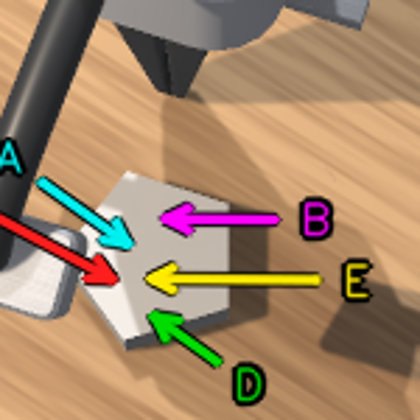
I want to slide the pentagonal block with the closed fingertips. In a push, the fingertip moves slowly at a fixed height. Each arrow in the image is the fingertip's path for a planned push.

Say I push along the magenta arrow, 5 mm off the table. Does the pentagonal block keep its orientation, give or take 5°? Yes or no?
No
